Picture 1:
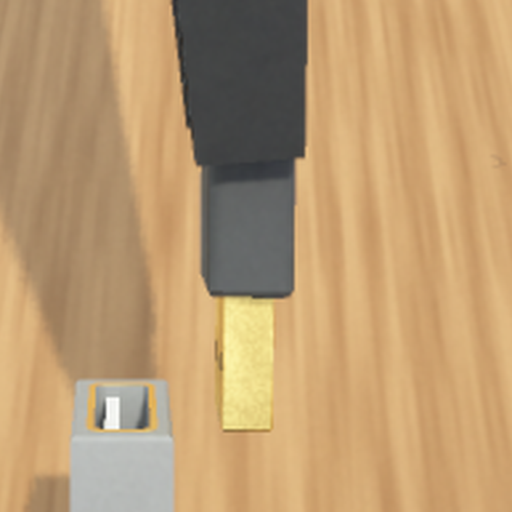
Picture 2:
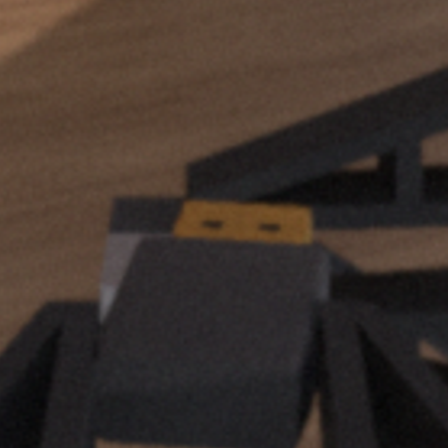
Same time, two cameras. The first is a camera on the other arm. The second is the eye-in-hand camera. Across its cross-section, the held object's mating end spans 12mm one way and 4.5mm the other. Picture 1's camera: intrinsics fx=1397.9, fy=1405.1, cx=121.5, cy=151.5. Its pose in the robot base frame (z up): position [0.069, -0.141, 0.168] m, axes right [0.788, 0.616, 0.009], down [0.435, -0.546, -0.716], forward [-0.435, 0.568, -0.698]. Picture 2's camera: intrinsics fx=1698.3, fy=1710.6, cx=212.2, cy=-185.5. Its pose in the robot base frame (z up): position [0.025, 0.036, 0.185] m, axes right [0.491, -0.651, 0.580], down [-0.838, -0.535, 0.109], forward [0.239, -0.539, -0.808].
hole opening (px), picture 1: (122, 406)
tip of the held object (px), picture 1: (242, 417)
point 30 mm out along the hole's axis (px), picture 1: (122, 94)
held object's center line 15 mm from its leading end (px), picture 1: (244, 254)
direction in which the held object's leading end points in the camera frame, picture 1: [-0.01, 1.00, 0.02]
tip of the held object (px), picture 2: (247, 226)
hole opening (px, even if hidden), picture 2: (187, 332)
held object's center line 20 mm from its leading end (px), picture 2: (221, 316)
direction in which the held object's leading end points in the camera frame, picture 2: [0.13, -0.14, 0.98]
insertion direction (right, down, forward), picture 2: [0.00, -0.15, 0.99]
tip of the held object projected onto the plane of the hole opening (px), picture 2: (247, 222)
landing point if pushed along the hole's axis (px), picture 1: (242, 427)
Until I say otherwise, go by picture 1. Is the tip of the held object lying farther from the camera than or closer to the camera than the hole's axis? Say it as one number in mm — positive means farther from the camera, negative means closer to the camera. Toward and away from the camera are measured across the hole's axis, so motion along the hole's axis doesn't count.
-5
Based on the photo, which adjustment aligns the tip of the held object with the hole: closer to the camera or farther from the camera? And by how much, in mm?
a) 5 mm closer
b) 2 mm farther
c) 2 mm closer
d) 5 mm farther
d
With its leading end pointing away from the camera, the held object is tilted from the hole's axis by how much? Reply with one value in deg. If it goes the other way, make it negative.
-7
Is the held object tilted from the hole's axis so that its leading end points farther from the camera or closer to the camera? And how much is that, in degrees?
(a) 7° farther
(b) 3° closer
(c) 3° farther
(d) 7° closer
d
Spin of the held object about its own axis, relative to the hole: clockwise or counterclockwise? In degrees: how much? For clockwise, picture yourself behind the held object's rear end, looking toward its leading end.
1° clockwise
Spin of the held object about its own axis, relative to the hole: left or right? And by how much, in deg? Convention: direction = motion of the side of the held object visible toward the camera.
1° left
